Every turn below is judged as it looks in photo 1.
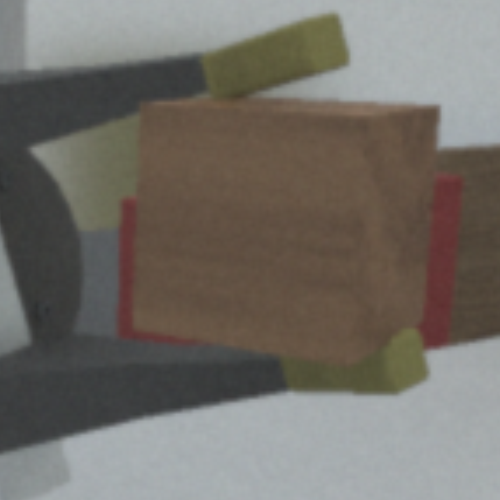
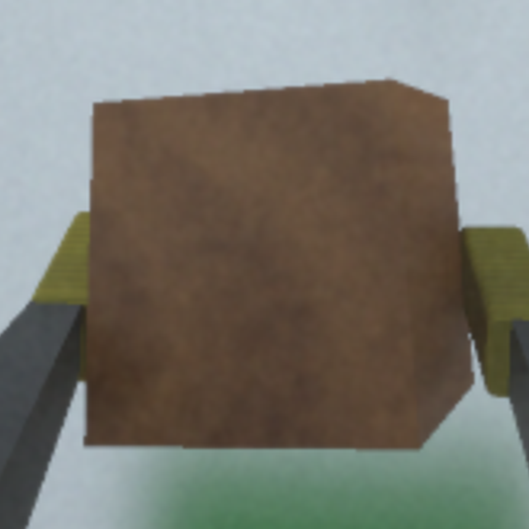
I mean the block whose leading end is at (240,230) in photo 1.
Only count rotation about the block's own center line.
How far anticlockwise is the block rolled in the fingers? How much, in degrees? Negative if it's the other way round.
-17
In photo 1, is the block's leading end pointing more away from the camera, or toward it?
toward
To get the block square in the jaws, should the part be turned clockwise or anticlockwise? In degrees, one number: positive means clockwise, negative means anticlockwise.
-17
